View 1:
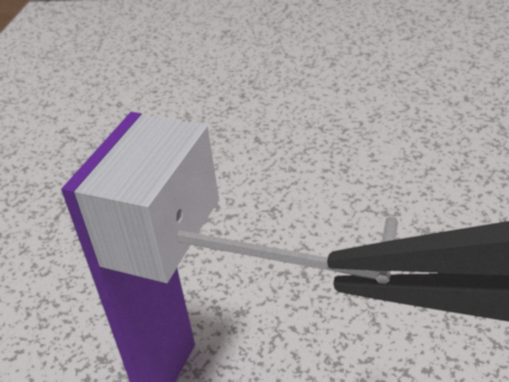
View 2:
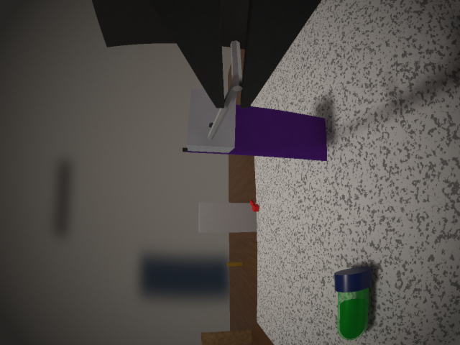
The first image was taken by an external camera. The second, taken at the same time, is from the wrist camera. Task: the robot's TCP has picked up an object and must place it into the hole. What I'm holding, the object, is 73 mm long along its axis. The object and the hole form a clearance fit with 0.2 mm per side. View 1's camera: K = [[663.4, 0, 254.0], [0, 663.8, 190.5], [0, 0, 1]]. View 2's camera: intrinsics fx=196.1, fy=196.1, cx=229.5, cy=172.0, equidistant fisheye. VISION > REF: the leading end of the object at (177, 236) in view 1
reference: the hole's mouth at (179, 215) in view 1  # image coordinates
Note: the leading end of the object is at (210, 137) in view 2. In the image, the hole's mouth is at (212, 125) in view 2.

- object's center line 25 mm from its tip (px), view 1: (247, 249)
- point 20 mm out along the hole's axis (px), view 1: (230, 225)
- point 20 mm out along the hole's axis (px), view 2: (214, 117)
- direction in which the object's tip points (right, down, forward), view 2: [-0.25, 0.15, 0.96]
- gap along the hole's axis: 0.0049 m
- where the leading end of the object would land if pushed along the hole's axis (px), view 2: (209, 138)
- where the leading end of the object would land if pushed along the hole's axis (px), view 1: (165, 233)

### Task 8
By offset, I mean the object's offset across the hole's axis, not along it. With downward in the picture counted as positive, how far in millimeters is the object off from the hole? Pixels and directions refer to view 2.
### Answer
+11.0 mm

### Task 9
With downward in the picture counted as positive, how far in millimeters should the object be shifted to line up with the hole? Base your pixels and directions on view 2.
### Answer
-11.0 mm

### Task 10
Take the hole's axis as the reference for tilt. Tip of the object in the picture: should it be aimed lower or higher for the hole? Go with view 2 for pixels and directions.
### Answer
higher

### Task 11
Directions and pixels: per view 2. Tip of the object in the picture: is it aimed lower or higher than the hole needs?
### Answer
lower

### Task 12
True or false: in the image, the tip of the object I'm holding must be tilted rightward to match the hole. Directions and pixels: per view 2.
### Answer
True

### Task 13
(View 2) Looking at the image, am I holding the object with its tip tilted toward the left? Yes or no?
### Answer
Yes

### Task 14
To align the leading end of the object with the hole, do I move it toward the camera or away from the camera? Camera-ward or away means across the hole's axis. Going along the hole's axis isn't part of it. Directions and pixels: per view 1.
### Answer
away

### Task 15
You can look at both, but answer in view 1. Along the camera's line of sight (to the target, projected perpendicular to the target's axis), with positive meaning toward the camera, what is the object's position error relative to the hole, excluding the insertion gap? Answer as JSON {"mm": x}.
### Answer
{"mm": 8.2}

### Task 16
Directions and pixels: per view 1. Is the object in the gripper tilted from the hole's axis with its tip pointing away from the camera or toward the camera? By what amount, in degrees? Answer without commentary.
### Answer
toward, 7°

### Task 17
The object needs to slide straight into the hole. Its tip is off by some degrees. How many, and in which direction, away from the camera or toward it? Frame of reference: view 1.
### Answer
7 degrees, toward the camera.
